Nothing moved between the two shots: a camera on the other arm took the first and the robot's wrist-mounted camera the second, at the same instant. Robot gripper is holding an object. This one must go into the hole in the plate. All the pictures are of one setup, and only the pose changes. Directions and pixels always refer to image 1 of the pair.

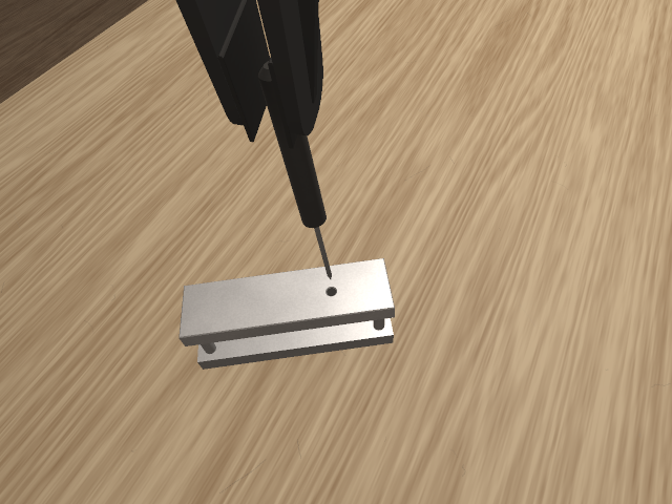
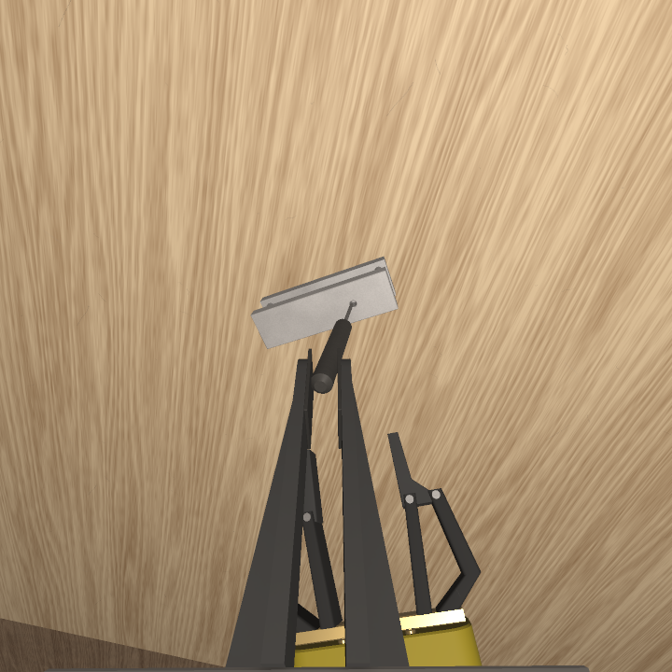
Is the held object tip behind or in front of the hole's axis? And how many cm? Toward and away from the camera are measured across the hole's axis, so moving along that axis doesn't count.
Behind, 0.2 cm
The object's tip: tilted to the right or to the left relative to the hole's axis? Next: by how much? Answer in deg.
Right, 4 degrees
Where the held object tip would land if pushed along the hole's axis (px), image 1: (331, 286)
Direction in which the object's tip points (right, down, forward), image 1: [0.15, 0.63, 0.76]

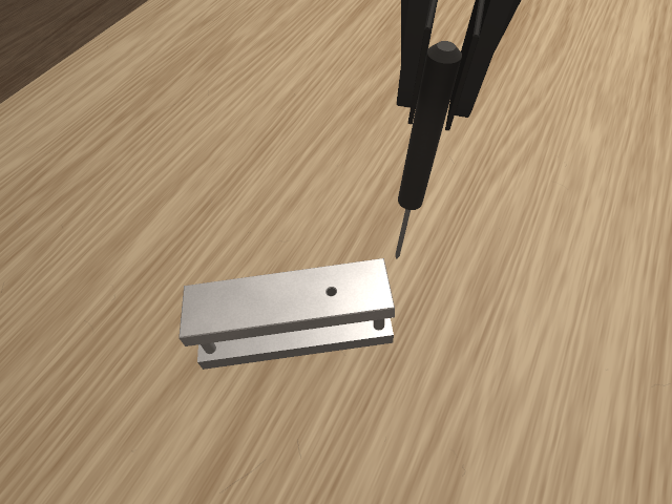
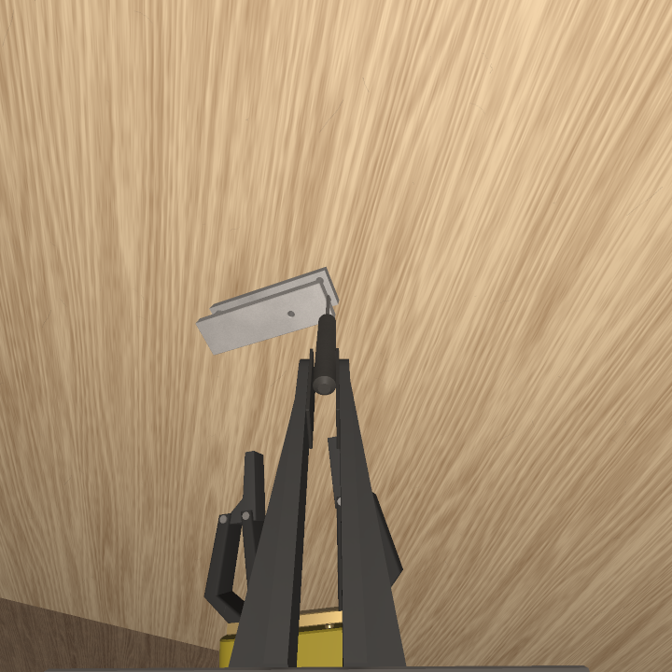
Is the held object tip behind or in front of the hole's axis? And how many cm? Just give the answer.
Behind, 1.0 cm
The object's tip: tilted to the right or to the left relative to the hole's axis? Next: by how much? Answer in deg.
Left, 6 degrees
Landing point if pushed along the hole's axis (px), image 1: (396, 268)
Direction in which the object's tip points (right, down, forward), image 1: [-0.03, 0.58, 0.82]

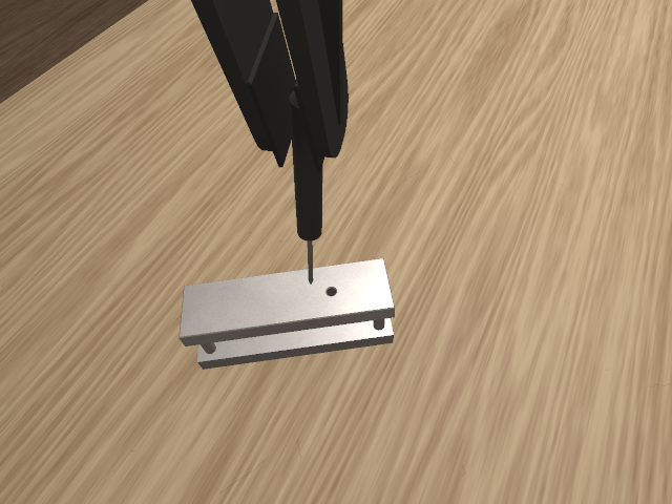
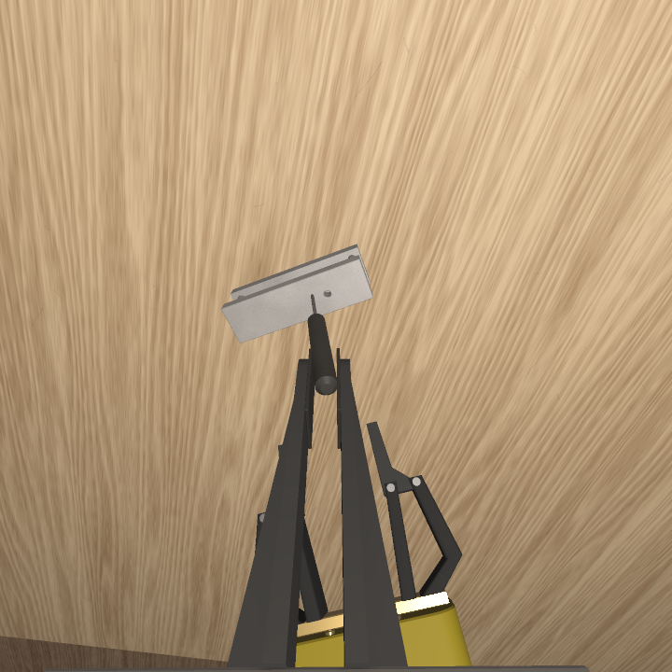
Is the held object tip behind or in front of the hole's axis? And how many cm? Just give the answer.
Behind, 0.4 cm
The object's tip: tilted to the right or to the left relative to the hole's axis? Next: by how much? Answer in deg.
Left, 6 degrees
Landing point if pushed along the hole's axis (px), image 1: (311, 286)
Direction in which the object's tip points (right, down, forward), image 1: [-0.03, 0.57, 0.82]

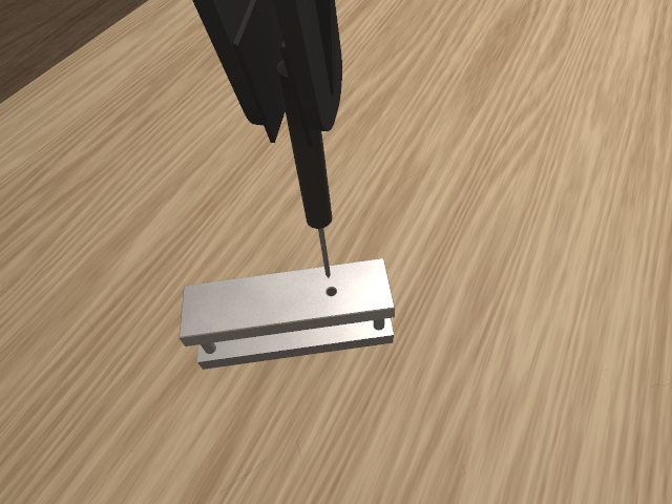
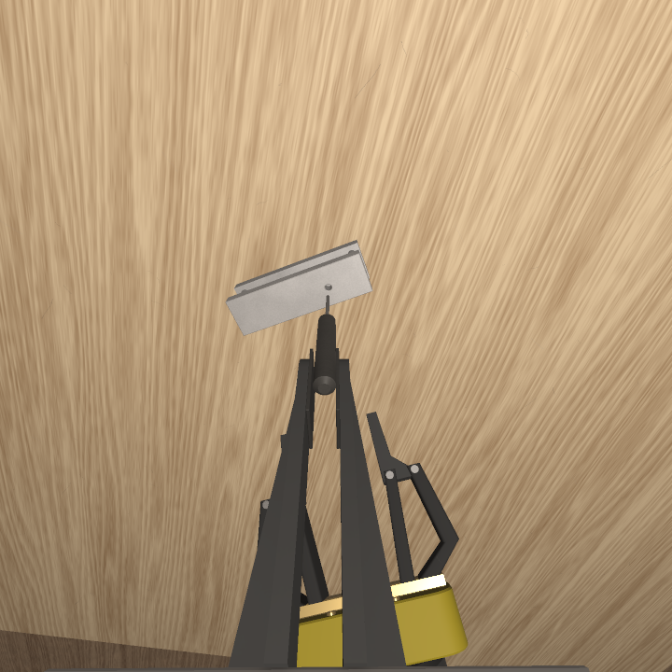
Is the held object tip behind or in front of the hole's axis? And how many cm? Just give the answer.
0.0 cm
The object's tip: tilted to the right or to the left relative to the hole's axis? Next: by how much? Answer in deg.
0 degrees
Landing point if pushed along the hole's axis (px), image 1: (330, 292)
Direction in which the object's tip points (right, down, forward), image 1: [0.07, 0.60, 0.80]

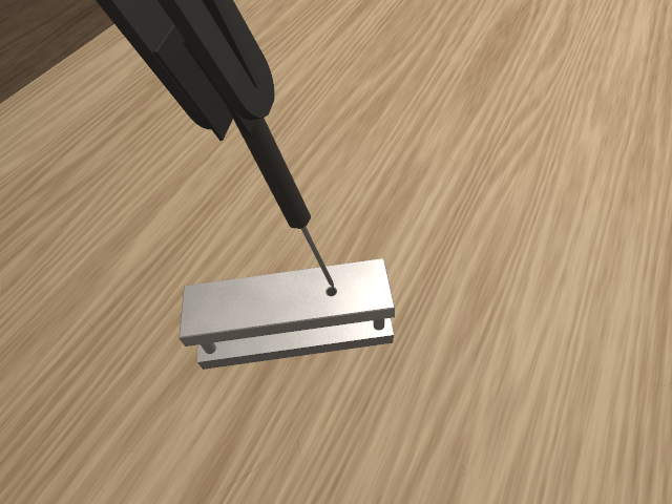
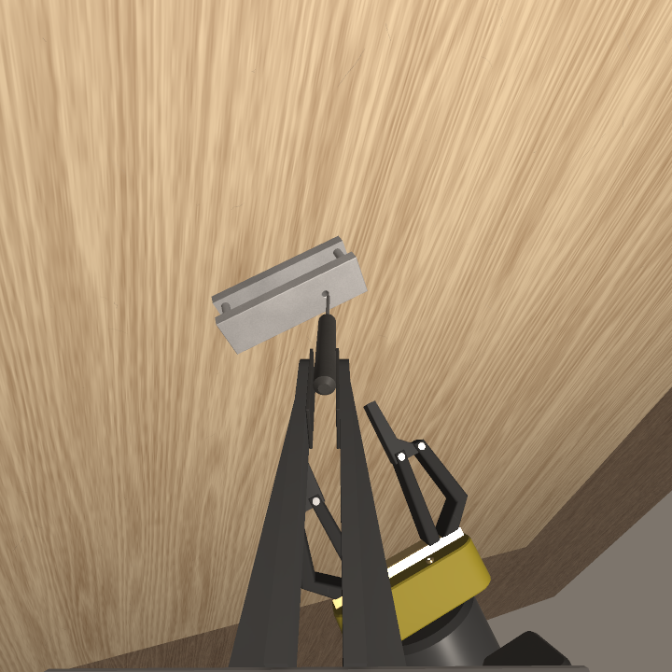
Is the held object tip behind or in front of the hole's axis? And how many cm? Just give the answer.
0.0 cm
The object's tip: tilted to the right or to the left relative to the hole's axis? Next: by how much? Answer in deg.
Right, 14 degrees
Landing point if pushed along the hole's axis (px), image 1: (334, 290)
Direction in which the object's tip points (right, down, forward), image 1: [0.34, 0.73, 0.59]

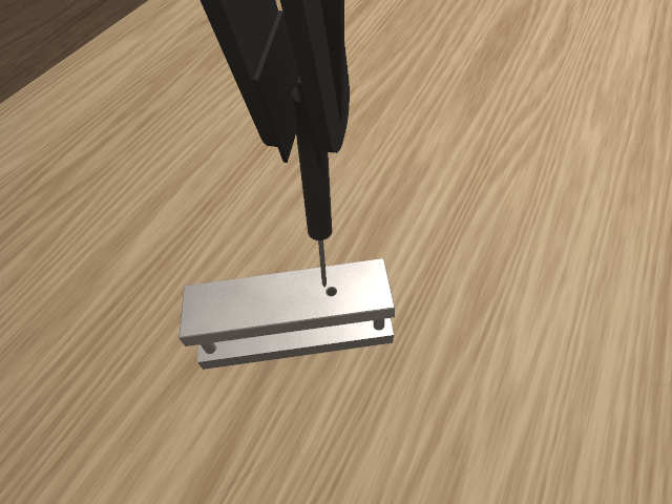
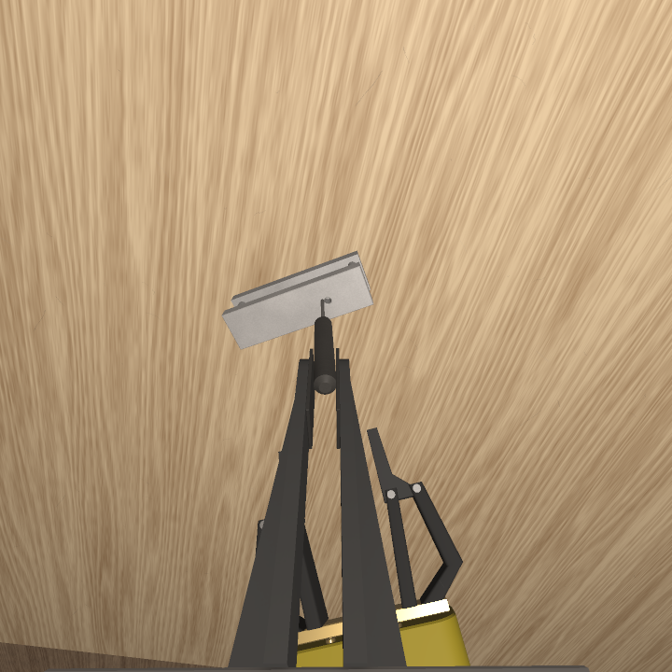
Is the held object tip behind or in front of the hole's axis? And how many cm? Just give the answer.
Behind, 0.2 cm
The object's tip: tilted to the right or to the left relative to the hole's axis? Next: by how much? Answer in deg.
Left, 3 degrees
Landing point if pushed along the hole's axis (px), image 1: (324, 287)
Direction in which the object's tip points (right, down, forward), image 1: [0.03, 0.61, 0.79]
